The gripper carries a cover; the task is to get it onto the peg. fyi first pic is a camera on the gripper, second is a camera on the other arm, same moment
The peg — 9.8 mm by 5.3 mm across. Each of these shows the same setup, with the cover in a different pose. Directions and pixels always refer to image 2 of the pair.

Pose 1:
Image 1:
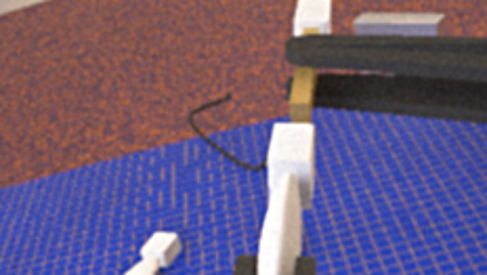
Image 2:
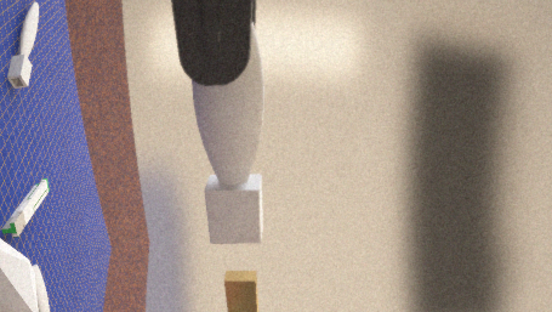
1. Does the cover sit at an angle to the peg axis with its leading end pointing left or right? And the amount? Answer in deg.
0°
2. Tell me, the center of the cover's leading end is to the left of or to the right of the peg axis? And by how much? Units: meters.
0.000 m
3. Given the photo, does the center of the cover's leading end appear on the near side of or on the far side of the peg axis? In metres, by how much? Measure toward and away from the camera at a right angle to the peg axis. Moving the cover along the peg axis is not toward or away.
0.000 m
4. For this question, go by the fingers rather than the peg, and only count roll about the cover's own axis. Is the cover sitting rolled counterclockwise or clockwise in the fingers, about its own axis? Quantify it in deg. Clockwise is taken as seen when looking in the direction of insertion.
0°
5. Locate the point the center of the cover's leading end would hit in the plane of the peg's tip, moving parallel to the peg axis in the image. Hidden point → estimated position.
[240, 275]

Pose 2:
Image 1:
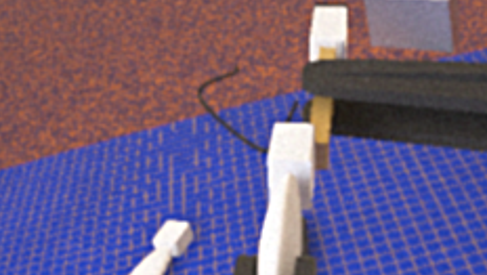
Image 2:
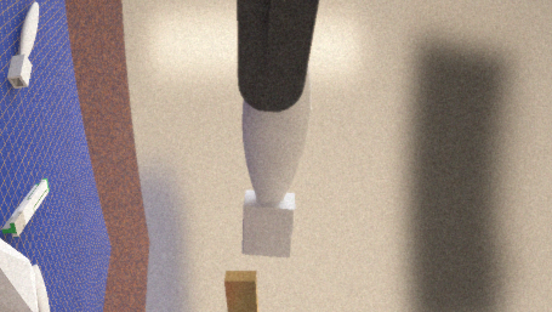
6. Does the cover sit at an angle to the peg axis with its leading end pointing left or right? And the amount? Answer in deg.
left, 5°
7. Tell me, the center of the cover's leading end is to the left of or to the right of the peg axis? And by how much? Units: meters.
right, 0.009 m
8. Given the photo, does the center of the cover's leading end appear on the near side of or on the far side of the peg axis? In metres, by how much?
far side, 0.005 m
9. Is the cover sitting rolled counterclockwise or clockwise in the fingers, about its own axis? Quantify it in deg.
0°
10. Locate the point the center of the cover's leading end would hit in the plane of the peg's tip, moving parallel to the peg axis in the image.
[267, 265]

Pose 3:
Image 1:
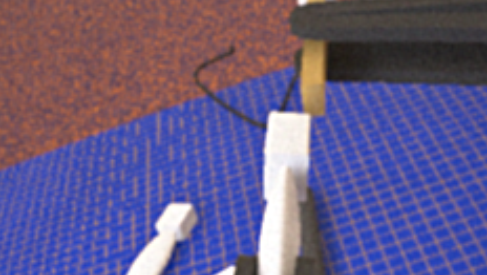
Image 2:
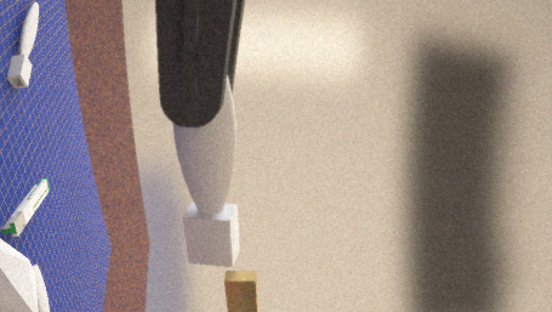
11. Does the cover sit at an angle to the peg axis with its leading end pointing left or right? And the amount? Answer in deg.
left, 1°
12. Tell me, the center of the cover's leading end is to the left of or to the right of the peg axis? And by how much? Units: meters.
left, 0.008 m
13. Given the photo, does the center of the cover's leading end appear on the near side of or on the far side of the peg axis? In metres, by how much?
far side, 0.008 m
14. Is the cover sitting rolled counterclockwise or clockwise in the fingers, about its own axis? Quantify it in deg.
clockwise, 4°
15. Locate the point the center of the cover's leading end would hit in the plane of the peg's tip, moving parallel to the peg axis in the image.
[215, 263]

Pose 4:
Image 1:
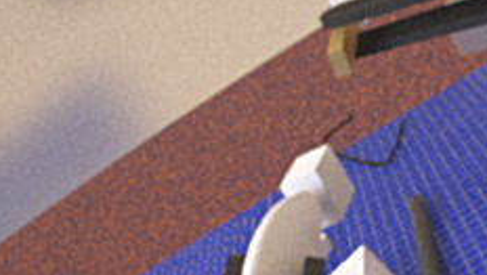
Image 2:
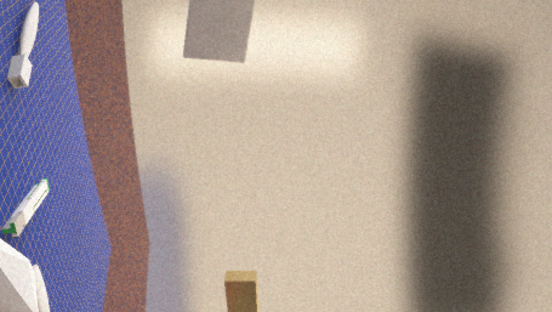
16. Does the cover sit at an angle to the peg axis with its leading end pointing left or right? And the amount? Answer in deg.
left, 10°
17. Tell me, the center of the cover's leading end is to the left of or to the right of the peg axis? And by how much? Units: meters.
left, 0.003 m
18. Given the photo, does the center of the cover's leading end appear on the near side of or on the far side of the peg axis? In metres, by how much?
far side, 0.001 m
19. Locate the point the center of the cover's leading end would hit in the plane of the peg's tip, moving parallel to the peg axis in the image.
[230, 275]
